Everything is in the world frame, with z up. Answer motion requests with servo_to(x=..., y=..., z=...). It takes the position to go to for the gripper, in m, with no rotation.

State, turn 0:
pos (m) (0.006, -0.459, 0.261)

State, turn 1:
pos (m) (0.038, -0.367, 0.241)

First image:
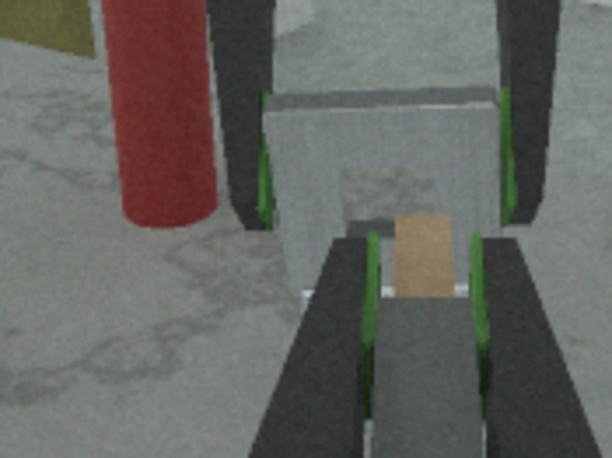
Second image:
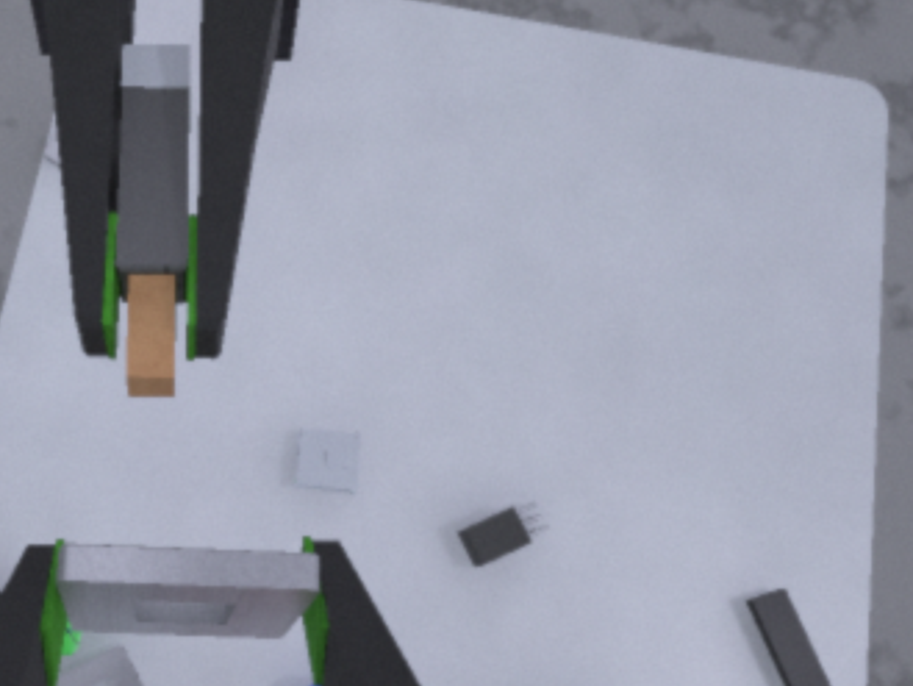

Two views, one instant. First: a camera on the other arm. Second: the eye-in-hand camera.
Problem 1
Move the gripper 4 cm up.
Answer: servo_to(x=0.038, y=-0.367, z=0.281)
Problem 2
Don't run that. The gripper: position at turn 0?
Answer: (0.006, -0.459, 0.261)
